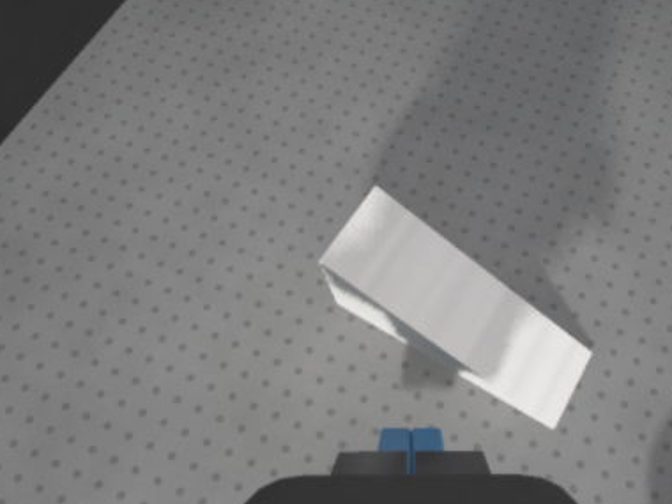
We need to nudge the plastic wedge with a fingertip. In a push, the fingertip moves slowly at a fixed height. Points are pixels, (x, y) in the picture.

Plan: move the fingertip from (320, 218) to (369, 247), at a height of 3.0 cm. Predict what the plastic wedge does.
It slides along with almost no turn.
